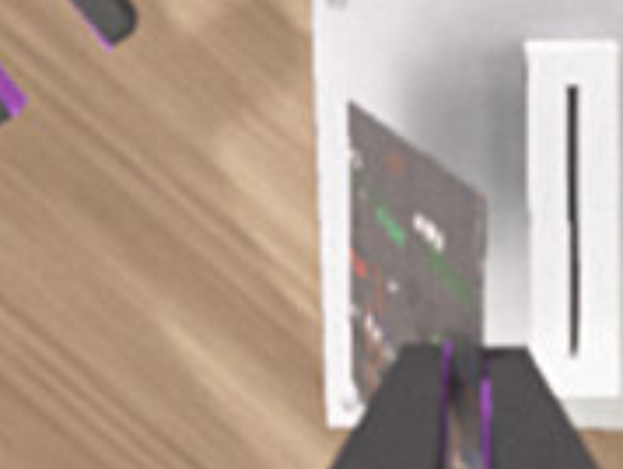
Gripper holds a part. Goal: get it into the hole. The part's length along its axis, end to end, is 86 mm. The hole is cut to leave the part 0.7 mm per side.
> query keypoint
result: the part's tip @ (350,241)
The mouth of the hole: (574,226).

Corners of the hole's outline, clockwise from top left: (567,87), (579,86), (580,360), (568,360)
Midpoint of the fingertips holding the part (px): (465,371)

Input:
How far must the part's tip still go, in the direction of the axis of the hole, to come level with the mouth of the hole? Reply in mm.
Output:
Unclear from nearly end-on: about 0 to 21 mm. A look from the side would settle it.
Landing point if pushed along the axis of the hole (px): (361,221)

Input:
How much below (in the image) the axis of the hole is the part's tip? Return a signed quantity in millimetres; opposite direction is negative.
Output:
-0.1

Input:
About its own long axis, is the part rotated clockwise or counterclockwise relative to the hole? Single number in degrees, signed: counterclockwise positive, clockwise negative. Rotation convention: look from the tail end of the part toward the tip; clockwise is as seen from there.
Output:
-1

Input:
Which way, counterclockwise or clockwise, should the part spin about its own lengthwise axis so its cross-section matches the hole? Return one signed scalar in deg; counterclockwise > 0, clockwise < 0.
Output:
1

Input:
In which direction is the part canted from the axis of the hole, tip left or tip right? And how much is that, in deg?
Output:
Left, 19°
